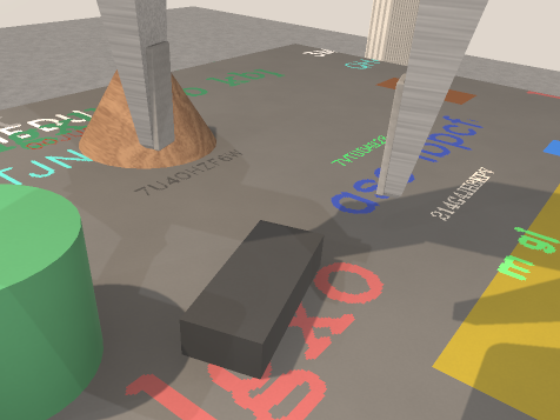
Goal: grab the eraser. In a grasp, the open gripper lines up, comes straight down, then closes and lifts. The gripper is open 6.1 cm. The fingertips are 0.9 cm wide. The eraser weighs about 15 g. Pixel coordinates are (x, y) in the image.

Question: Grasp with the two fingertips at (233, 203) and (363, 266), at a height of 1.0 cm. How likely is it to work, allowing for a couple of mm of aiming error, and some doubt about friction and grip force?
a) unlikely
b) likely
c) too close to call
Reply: c
